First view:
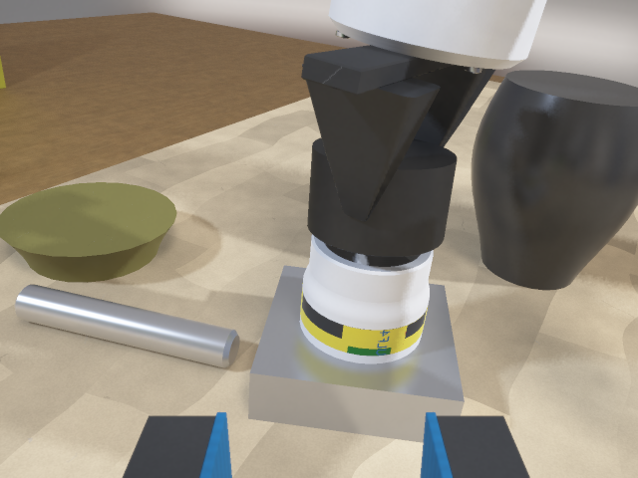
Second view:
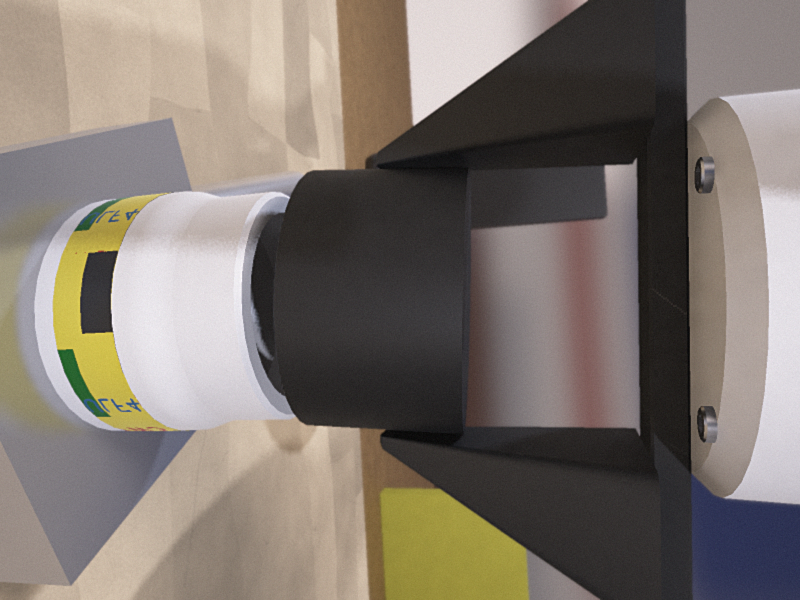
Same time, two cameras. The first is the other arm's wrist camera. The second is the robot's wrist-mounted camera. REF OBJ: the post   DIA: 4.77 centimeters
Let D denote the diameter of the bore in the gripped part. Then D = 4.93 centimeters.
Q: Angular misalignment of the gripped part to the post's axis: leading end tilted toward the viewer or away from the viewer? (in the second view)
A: Toward
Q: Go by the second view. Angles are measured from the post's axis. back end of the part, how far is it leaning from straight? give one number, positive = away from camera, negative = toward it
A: +3°
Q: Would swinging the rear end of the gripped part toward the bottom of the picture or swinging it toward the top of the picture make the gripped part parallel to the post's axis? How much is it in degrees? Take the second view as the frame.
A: Up, 4°
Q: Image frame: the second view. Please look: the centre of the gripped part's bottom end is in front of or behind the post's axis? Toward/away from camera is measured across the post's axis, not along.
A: In front
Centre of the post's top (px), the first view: (372, 240)
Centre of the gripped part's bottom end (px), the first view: (375, 228)
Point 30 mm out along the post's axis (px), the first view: (383, 168)
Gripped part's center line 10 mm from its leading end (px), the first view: (377, 204)
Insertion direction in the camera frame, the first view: [-0.09, 0.88, 0.47]
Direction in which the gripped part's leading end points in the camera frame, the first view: [-0.07, 0.92, 0.39]
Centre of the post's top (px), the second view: (293, 304)
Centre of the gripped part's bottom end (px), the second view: (318, 297)
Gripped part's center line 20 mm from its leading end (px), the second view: (413, 299)
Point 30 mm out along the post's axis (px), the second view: (433, 296)
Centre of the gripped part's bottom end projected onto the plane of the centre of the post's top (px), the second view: (291, 299)
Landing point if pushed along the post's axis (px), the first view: (373, 242)
